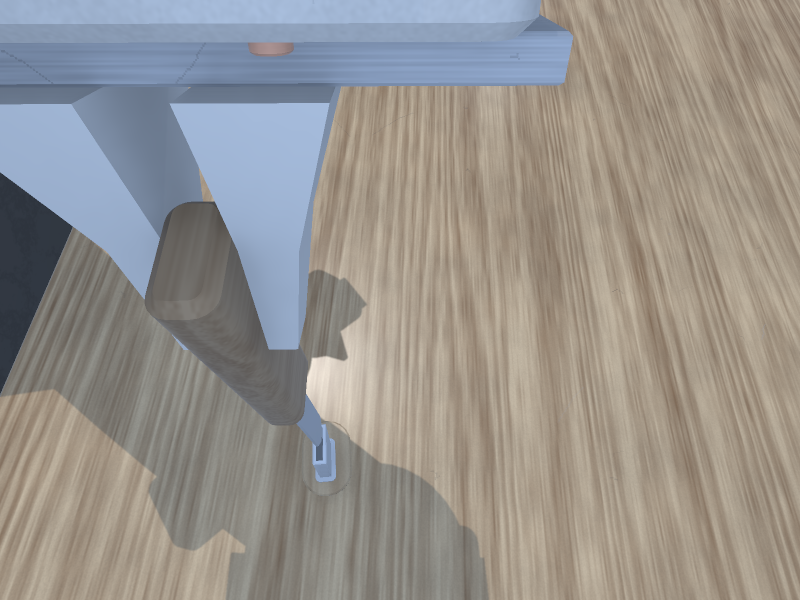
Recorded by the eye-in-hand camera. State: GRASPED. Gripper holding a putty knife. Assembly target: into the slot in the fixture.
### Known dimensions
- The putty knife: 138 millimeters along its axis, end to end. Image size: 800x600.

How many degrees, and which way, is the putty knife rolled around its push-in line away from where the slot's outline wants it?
4.8° clockwise.
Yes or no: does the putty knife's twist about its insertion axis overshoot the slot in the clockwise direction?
Yes
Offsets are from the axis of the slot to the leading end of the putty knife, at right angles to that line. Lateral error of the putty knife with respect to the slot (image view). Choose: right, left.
Right
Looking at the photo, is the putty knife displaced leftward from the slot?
No
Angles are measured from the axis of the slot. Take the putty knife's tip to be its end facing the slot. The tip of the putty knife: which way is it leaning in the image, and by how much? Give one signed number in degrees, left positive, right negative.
-4.2°
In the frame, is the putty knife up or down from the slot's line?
It's up from the line in the frame.
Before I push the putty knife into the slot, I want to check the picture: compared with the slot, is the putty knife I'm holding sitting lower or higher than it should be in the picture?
higher
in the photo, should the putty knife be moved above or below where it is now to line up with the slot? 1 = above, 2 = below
2
